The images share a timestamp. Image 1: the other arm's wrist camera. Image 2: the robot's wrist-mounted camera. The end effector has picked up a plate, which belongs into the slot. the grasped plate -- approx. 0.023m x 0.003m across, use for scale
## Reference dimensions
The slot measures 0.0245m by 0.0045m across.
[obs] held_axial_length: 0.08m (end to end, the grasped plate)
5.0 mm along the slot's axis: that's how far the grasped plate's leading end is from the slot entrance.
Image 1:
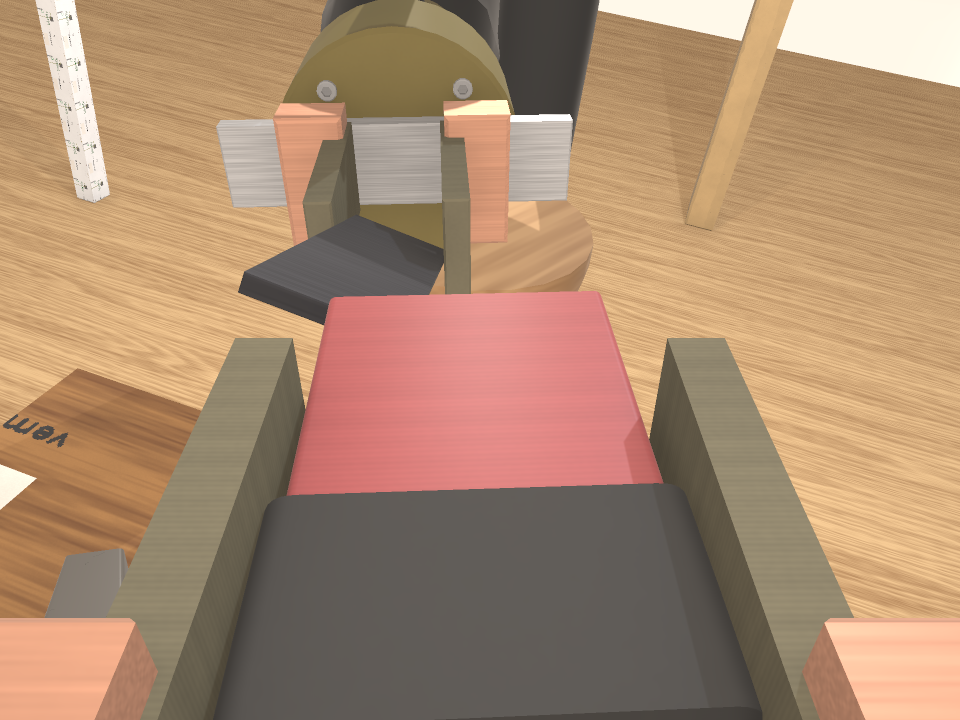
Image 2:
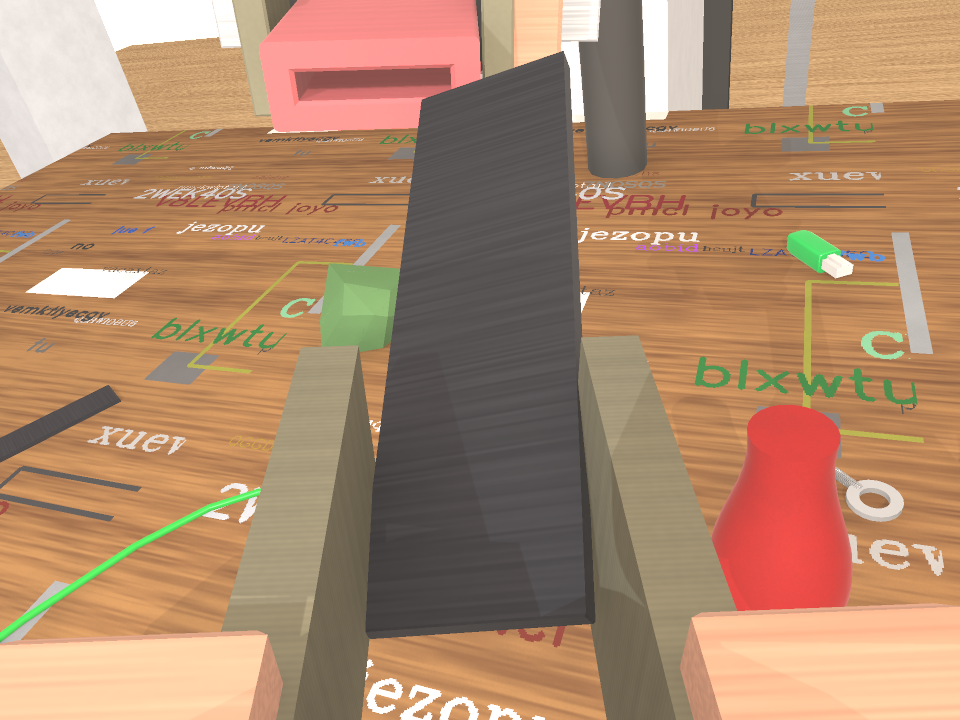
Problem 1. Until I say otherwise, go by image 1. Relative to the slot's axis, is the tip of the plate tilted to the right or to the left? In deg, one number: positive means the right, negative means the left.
-7
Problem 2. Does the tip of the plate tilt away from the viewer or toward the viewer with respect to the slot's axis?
Toward
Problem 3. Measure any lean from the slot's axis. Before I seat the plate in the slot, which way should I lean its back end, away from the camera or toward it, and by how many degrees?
Toward the camera, by 19 degrees.
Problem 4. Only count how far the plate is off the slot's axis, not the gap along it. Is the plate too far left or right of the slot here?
left
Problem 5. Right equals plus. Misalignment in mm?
-18.8 mm
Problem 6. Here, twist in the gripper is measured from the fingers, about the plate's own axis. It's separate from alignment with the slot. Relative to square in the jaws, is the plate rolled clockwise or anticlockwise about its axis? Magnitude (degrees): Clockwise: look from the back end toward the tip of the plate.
22° anticlockwise
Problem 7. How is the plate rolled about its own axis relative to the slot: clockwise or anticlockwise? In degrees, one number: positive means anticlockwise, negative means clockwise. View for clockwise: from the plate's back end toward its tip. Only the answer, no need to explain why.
+22
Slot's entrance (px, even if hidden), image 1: (466, 339)
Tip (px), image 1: (323, 314)
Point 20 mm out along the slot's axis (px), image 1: (462, 264)
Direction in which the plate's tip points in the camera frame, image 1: [-0.03, 0.28, -0.96]
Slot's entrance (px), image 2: (373, 85)
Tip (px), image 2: (493, 83)
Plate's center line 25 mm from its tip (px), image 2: (488, 200)
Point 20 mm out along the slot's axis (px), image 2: (360, 129)
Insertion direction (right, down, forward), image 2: [-0.02, -0.59, 0.81]
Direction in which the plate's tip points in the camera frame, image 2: [0.04, -0.83, 0.55]
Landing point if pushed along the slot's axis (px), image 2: (492, 73)
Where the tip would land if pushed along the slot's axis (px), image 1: (318, 335)
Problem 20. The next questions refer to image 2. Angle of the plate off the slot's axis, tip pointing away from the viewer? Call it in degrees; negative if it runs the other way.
-20
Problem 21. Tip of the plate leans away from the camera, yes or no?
No
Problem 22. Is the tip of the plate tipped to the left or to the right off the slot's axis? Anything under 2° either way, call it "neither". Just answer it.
neither
